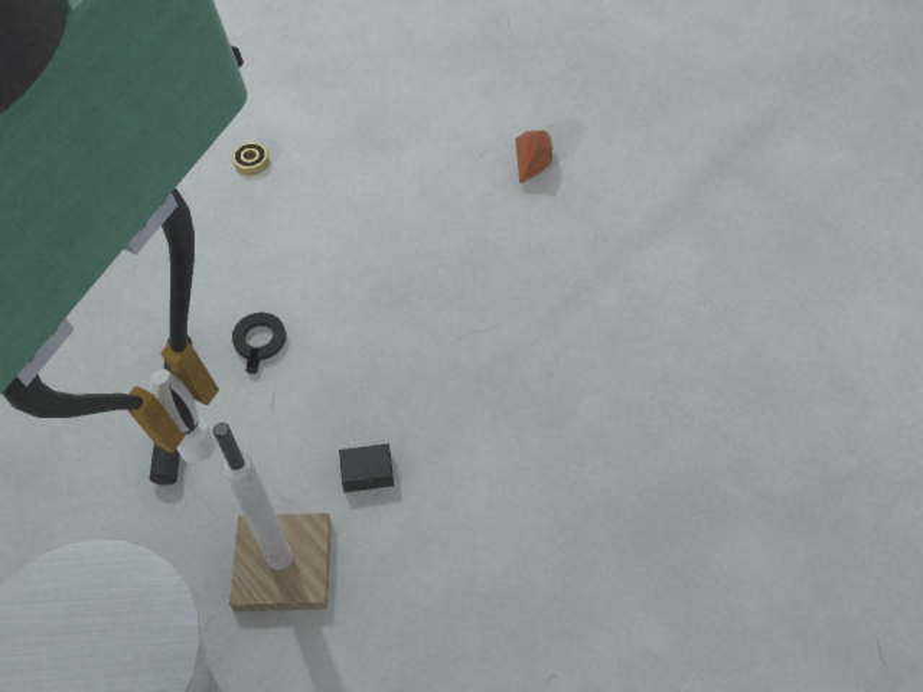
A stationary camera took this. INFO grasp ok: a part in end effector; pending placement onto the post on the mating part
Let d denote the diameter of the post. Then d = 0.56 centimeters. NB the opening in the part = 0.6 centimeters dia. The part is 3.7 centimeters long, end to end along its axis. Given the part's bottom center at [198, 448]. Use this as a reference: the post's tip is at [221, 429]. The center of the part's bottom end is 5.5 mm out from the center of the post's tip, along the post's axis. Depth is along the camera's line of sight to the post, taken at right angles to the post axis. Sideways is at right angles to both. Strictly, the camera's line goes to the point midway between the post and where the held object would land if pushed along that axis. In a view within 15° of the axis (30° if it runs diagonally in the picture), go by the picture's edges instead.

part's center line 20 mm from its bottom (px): [178, 411]
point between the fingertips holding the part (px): [187, 416]
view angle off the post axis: 30 degrees
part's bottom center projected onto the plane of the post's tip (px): [202, 455]
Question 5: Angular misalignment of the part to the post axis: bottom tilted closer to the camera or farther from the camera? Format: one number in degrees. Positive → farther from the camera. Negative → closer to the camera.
-9
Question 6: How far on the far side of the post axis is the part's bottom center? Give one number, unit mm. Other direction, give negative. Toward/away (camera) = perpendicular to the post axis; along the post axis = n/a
-5.9
